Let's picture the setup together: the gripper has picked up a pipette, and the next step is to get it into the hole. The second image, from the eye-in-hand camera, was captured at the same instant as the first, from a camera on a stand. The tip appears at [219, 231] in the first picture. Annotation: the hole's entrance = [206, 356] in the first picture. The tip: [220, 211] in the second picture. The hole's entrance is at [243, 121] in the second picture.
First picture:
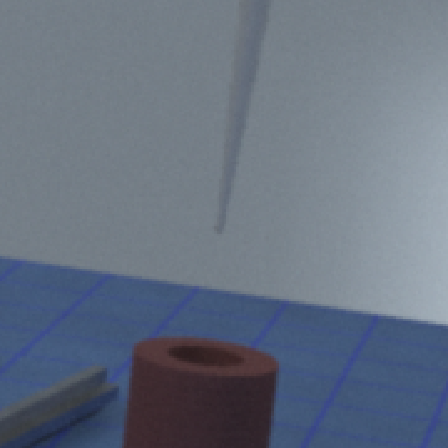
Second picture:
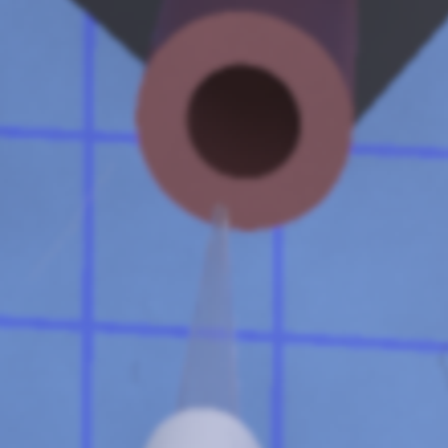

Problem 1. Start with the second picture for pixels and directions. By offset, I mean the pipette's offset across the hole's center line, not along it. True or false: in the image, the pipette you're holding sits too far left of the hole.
True
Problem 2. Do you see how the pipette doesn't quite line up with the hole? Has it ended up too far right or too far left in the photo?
It's ended up too far left.
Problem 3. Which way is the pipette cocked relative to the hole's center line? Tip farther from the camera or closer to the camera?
Farther
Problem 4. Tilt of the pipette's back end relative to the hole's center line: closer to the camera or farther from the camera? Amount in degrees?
3° closer
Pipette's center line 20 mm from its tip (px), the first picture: [236, 124]
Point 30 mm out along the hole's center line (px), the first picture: [224, 193]
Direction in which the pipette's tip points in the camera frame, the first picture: [-0.13, 0.96, 0.23]
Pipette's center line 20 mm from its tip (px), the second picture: [215, 292]
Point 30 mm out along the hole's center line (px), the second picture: [226, 238]
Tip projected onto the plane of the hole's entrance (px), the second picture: [234, 124]
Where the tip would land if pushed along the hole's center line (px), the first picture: [204, 354]
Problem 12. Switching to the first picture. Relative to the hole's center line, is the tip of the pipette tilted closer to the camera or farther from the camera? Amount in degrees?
3° farther
